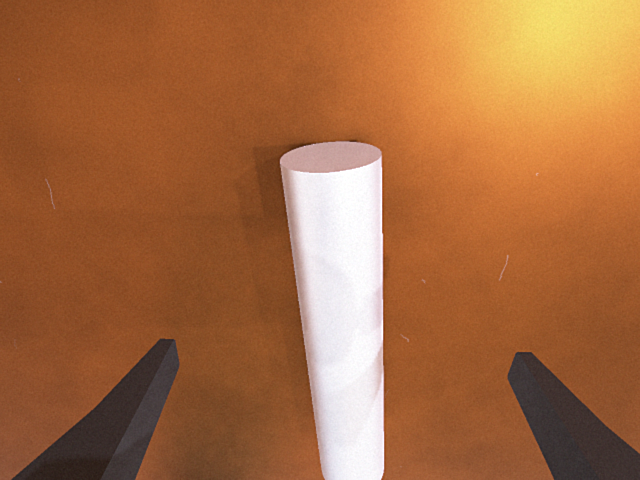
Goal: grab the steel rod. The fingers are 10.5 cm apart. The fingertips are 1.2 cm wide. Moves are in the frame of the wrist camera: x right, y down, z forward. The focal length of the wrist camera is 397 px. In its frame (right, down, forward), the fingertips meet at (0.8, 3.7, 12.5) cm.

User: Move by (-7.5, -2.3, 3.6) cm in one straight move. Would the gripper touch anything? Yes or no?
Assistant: Yes

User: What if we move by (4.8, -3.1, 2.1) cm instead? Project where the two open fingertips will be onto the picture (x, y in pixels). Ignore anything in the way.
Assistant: (329, 251) and (616, 261)

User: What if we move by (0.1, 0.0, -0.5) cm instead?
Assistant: (176, 355) and (522, 368)
